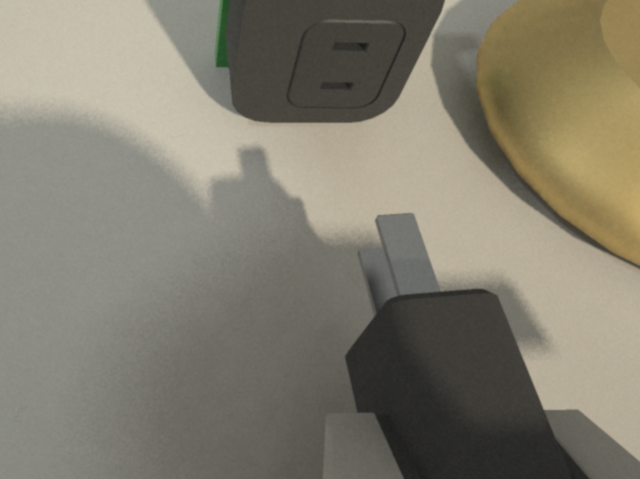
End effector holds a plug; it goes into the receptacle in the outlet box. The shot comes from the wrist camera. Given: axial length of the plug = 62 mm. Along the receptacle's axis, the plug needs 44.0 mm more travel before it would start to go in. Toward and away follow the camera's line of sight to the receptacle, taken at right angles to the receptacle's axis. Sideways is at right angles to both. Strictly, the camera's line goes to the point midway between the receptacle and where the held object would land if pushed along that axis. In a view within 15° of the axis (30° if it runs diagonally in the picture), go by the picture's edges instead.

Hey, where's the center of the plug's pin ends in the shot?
(383, 232)
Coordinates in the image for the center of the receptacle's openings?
(342, 68)
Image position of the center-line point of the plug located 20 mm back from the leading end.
(418, 347)
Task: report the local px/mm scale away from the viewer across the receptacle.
2.9
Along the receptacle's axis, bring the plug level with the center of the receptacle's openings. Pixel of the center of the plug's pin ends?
(337, 56)
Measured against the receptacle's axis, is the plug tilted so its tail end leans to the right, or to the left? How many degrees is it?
2° right
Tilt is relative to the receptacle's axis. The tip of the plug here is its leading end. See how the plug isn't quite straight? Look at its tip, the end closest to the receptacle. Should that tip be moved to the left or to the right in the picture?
Right
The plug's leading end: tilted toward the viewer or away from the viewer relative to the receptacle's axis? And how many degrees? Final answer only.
2° toward
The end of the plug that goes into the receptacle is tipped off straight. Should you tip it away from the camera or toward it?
away
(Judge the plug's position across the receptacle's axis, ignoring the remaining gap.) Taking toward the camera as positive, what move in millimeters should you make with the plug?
-4.1 mm
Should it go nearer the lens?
No
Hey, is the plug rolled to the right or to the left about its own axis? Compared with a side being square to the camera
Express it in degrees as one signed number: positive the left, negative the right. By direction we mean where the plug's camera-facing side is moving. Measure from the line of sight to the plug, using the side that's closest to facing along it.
-22
